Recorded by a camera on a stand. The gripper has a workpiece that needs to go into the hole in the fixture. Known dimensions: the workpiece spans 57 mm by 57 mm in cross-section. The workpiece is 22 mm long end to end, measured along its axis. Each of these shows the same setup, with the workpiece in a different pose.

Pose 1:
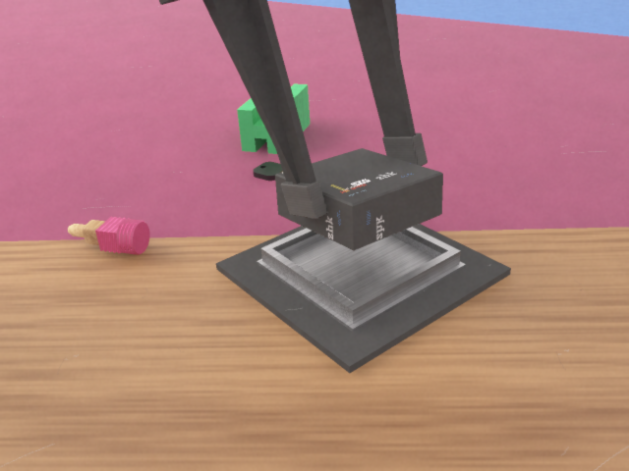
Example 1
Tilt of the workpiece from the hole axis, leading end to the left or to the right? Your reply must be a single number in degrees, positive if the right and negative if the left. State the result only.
0
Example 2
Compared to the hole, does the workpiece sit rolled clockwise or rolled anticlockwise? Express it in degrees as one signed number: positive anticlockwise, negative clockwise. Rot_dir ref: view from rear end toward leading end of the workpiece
0
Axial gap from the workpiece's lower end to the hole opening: 14.9 mm

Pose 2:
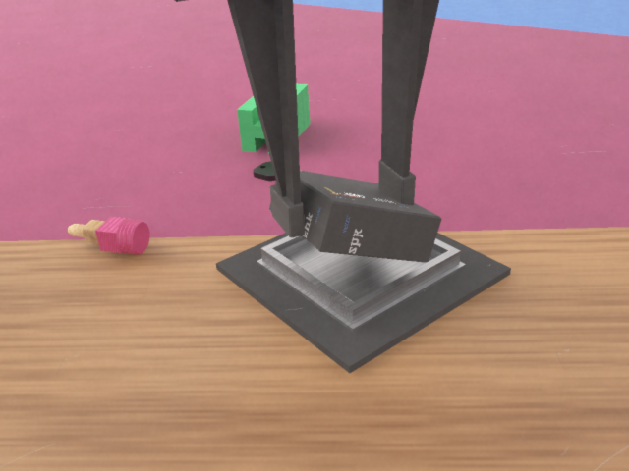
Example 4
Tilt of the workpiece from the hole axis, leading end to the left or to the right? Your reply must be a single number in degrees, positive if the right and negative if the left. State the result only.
-17
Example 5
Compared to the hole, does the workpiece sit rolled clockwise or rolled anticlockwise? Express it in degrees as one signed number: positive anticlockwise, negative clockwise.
-14
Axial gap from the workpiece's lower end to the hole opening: 13.9 mm

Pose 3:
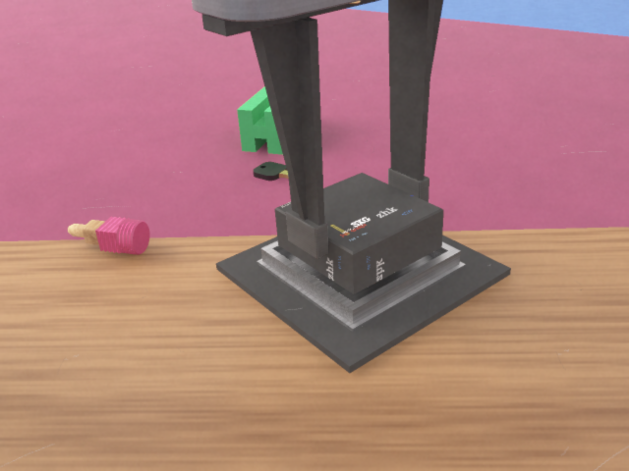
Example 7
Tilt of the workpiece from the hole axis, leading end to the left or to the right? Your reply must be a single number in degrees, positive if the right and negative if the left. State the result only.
0
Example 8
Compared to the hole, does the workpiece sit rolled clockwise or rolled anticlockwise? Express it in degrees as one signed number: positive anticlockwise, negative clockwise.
0
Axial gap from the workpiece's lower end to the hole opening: 1.2 mm

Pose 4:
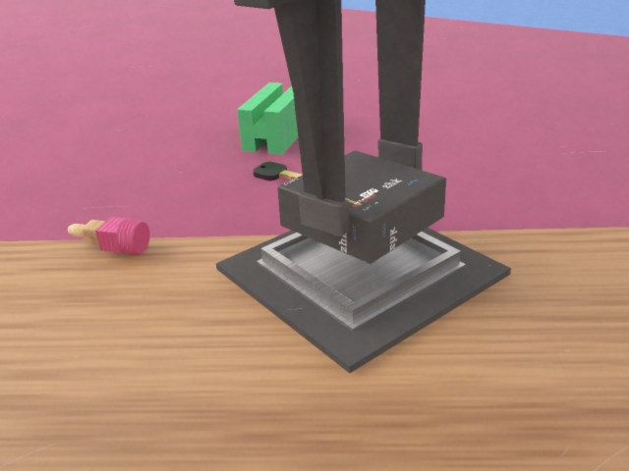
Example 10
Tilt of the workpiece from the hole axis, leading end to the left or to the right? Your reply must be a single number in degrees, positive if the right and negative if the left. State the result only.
-1
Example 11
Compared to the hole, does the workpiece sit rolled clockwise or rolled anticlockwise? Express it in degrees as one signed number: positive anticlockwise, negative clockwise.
8
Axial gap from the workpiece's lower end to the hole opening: 12.1 mm

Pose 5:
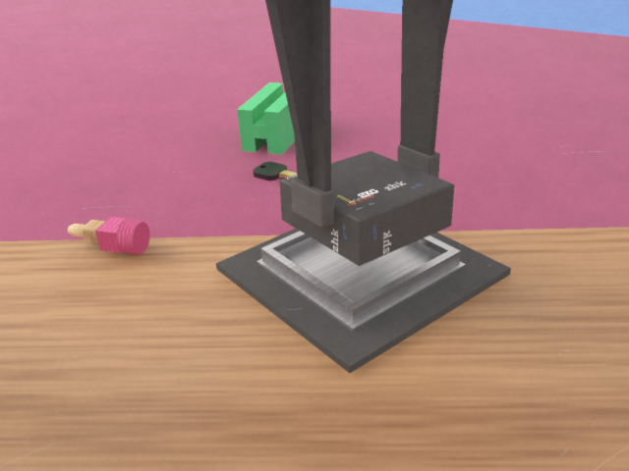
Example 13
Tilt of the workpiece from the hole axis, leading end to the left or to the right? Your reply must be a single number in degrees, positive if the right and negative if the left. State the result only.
-1
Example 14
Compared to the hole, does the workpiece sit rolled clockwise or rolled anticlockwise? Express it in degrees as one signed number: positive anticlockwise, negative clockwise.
-1
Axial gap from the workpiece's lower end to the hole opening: 16.3 mm

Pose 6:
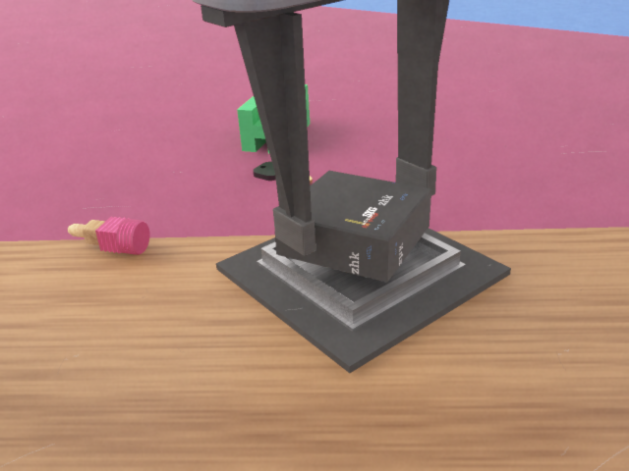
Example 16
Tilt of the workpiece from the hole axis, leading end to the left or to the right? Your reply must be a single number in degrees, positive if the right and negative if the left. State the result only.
-2
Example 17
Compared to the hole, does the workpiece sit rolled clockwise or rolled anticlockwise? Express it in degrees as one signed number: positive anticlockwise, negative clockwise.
24
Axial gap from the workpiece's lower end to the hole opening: 3.5 mm

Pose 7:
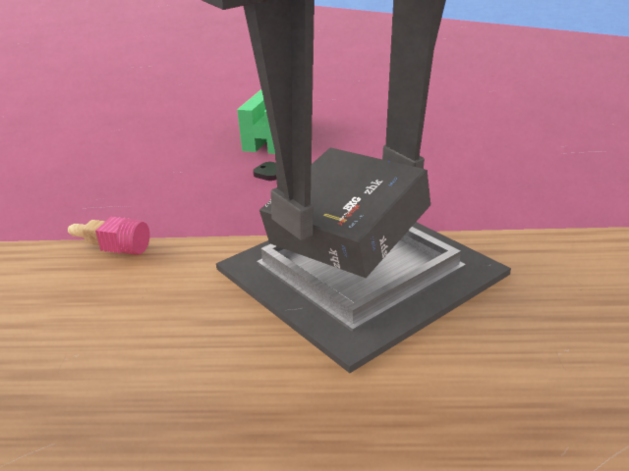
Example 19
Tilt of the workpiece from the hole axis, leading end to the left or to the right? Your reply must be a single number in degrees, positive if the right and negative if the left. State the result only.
8
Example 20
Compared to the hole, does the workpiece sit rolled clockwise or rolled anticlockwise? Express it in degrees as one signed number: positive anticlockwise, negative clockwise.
13
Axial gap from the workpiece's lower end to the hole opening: 12.8 mm

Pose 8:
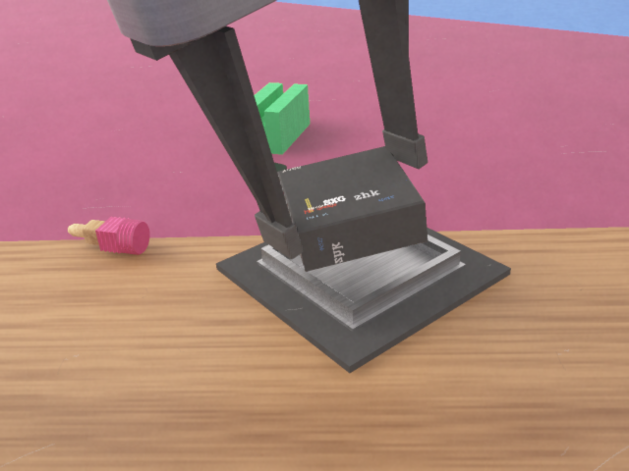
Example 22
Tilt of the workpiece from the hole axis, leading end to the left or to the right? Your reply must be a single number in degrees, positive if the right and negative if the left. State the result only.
6
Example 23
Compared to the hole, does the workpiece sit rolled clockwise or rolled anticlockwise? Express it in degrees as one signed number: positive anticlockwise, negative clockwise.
-28
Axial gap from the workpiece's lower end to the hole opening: 14.5 mm
